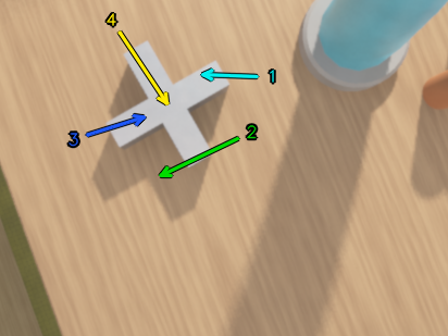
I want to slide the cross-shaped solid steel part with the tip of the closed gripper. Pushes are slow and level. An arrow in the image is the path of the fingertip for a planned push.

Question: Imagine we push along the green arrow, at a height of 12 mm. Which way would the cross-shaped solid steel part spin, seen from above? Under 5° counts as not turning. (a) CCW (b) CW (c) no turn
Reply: b
